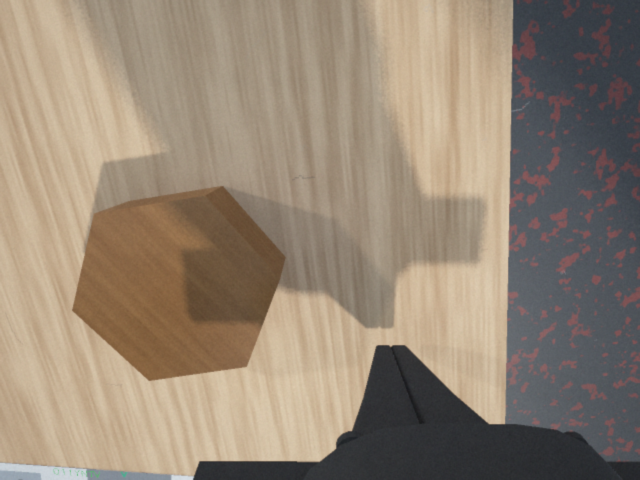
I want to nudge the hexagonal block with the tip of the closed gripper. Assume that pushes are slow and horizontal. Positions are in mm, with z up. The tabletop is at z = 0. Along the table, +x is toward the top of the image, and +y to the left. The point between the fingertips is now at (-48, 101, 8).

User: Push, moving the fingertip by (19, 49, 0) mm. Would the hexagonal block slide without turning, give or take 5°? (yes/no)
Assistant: yes

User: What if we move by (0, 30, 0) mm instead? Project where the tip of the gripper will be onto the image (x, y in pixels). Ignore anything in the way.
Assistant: (291, 350)

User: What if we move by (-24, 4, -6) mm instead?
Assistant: (371, 402)
